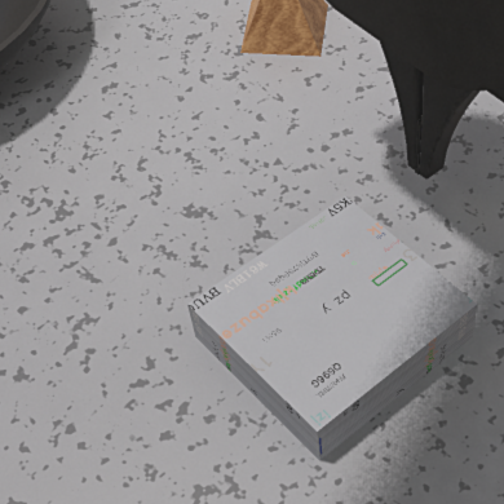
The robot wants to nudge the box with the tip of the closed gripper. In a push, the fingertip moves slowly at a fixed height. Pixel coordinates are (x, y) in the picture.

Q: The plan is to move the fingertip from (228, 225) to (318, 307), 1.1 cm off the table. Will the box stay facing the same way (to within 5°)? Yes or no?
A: Yes
